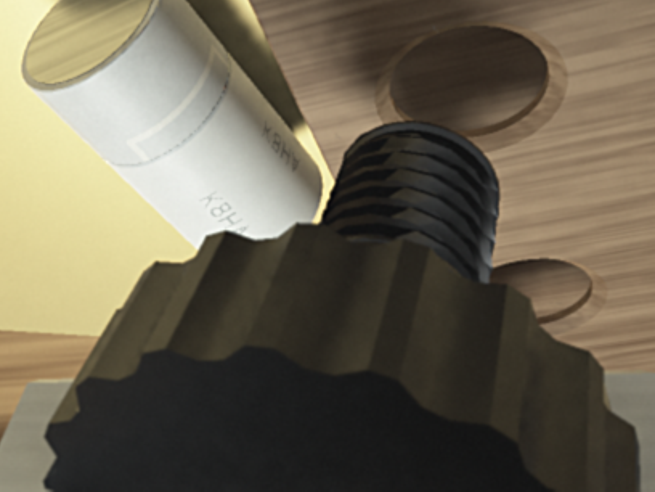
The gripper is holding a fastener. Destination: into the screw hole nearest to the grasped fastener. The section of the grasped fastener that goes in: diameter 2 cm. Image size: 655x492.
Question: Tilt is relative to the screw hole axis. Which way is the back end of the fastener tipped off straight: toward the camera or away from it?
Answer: The back end is tipped toward the camera.

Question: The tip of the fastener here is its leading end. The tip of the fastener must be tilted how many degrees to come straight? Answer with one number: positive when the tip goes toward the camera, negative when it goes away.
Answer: +16°

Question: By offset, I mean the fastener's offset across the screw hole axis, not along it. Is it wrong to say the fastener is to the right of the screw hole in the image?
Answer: Yes

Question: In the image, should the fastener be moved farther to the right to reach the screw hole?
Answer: Yes

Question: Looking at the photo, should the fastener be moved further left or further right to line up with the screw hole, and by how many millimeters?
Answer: Further right, 8 mm

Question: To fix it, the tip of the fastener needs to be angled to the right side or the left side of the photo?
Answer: It needs to be angled to the left side.
